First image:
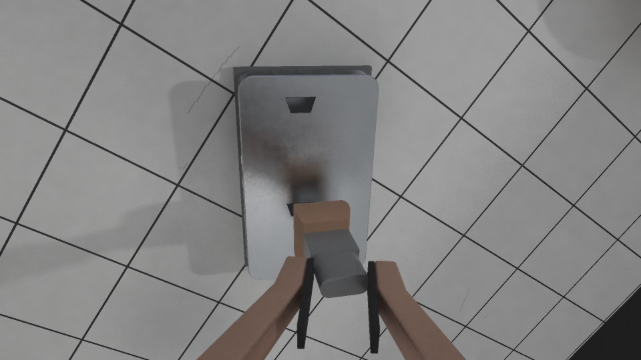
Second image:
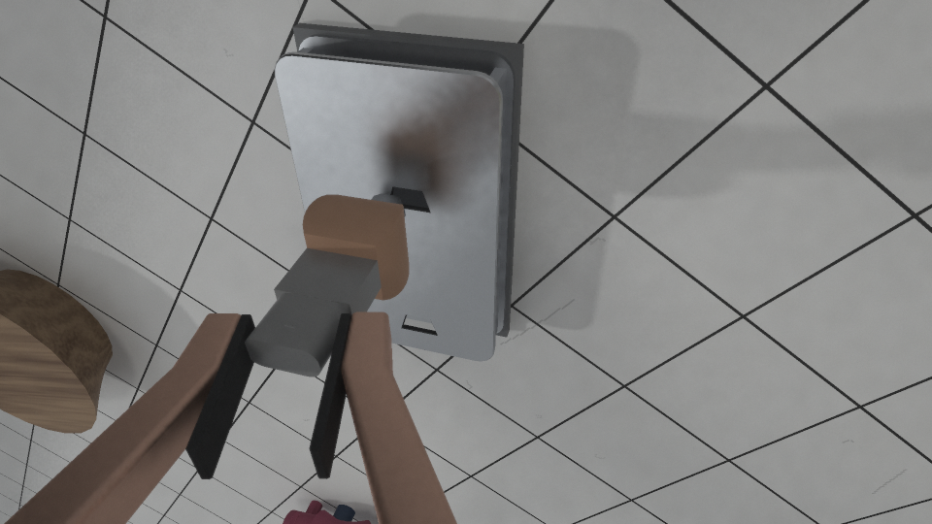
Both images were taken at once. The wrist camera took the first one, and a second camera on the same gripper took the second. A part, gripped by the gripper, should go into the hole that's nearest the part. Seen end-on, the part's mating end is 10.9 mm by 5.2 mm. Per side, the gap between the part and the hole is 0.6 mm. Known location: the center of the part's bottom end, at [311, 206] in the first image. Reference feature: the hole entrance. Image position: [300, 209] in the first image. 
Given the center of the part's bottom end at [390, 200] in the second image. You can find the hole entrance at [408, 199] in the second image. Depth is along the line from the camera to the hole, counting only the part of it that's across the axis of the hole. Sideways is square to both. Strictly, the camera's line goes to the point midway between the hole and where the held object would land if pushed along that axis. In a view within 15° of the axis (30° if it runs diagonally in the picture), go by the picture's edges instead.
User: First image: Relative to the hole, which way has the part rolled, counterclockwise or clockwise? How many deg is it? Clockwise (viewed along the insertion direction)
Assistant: counterclockwise, 1 degree
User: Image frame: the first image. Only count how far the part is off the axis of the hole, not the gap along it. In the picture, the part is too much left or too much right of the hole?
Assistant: Too much right
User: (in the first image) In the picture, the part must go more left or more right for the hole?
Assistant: More left
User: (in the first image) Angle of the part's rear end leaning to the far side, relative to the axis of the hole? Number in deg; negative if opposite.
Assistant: 0
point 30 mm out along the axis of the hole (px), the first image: [312, 241]
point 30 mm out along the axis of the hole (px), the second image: [366, 263]
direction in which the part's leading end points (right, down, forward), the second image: [0.28, -0.62, 0.74]
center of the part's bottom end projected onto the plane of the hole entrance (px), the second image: [390, 199]
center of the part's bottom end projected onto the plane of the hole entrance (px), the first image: [311, 206]
